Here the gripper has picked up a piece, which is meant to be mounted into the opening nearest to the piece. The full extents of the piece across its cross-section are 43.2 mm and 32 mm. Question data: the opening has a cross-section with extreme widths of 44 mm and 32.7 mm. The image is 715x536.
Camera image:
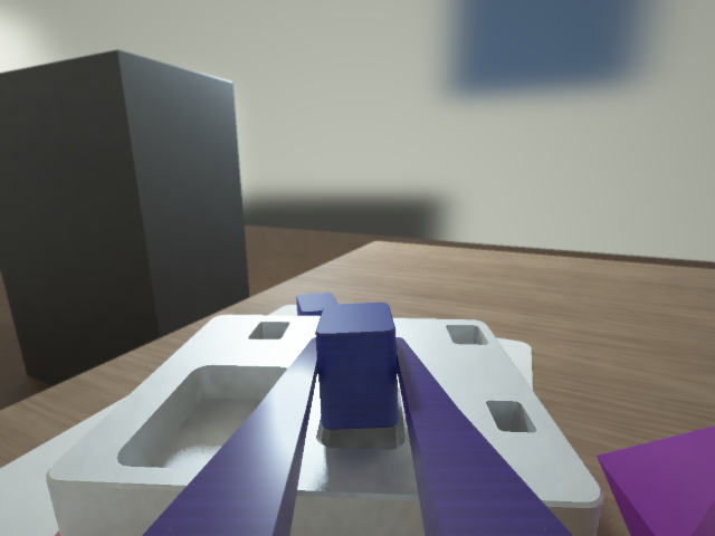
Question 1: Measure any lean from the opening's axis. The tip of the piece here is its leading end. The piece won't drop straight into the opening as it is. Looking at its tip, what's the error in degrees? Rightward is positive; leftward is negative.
+2.8°
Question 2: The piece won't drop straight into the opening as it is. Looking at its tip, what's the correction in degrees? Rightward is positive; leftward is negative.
-2.8°
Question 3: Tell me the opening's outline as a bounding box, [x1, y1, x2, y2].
[319, 383, 401, 446]
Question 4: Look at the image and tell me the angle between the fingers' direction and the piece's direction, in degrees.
95.0 degrees
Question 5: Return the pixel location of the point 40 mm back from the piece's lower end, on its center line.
(355, 317)
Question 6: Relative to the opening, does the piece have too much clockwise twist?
No.
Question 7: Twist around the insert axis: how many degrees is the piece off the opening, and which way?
2.9°, counterclockwise
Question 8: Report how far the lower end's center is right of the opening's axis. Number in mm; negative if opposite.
-1.0
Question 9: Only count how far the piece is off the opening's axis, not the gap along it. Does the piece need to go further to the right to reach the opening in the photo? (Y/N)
Y
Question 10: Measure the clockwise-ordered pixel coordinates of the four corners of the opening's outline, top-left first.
(332, 383), (395, 385), (401, 446), (319, 443)
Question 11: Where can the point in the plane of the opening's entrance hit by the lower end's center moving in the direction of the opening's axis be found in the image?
(359, 408)
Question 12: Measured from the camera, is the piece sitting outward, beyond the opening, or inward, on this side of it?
Outward
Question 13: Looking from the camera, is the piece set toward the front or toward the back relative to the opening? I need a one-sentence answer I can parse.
It is set toward the back.
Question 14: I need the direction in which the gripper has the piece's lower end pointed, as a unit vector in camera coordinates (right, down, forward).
[0.05, 0.98, 0.17]
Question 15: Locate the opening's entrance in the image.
(362, 410)
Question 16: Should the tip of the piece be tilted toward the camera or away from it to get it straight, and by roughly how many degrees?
Away from the camera, 4.9°
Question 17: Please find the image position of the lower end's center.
(359, 401)
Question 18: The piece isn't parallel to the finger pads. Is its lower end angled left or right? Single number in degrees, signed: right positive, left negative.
2.7
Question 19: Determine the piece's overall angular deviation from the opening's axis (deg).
5.7 degrees
